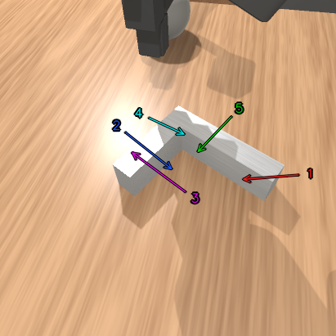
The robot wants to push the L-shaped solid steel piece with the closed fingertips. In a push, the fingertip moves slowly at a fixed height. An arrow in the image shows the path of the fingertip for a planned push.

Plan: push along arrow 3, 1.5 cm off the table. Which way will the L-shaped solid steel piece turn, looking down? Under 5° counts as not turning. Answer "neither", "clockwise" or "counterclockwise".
clockwise
